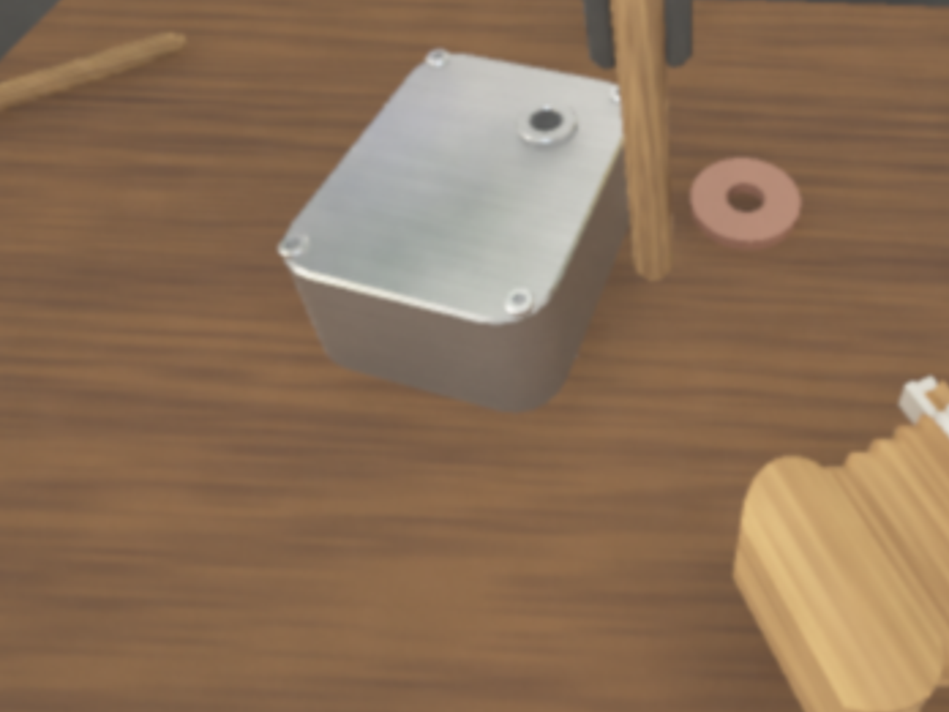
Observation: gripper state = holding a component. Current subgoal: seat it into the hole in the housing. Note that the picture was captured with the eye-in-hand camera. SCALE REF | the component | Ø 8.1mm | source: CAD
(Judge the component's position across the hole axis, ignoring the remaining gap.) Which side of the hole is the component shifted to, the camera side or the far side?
The camera side, 50.3 mm.

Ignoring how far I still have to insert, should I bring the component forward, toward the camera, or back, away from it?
I should bring it back.

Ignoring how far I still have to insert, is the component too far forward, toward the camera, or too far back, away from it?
It's too far forward.

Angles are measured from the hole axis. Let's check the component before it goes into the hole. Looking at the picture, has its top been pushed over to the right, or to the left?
Left

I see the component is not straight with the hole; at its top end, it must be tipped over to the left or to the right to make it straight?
It must be tipped to the right.

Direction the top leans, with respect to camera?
Toward the camera.

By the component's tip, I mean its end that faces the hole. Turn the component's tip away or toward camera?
toward

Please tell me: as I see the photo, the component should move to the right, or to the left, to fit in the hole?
To the left

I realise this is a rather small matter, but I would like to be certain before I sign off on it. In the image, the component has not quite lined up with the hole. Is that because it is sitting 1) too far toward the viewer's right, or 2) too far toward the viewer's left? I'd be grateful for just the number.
1

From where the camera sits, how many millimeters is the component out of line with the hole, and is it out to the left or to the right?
22.4 mm, to the right
